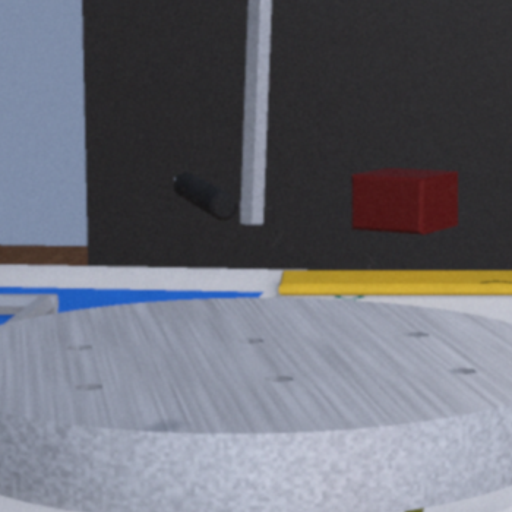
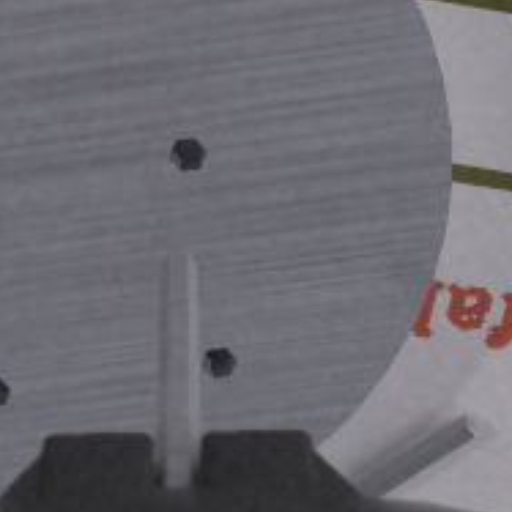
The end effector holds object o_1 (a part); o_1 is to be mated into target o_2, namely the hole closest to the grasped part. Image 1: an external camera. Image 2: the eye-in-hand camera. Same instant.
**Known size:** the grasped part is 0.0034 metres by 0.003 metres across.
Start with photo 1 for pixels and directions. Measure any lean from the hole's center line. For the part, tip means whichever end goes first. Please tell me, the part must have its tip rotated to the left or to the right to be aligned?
To the right.
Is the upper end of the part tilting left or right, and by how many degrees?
Right, 3 degrees
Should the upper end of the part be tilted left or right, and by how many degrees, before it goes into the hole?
Left, 3 degrees
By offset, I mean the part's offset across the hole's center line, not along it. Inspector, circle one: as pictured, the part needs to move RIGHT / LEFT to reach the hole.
Right
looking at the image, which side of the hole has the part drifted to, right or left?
left
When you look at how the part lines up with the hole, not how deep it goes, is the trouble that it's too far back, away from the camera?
Yes
